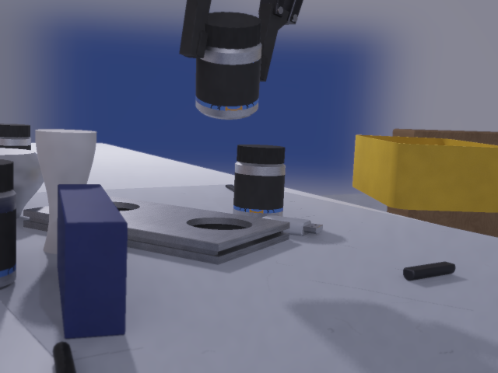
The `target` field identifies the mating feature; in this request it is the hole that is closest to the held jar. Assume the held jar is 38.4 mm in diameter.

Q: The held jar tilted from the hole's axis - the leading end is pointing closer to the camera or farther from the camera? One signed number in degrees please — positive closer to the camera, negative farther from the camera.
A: -22
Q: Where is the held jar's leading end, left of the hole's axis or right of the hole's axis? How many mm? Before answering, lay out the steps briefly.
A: Leading end at [226, 108], hole at [219, 223]
Gap along the axis ≈ 70.7 mm
Pushed straight in, it lands at [222, 221]
Its miss has a component of 2.6 px right
Scale that way ≈ 1.6 px/mm
Offset = 2.6 / 1.6 = 1.6 mm
Answer: right, 1.6 mm
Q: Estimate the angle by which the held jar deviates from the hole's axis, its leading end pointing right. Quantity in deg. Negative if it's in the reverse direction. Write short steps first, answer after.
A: Leading end at [226, 108]
50 mm back along its center line: [229, 27]
If it were straight, that would be at [230, 25]
The difference has a component of 0.5 px left
At about 1.69 px/mm, that's 0.5 / 1.69 = 0.3 mm
Its back end leans asin(0.3 / 50) = 0° that way
Answer: 0
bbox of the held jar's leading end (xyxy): [198, 98, 254, 119]
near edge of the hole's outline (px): [219, 229]
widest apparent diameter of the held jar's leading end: 55 px
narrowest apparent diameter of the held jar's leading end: 21 px
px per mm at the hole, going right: 1.6
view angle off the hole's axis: 79 degrees
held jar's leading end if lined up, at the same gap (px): [224, 108]
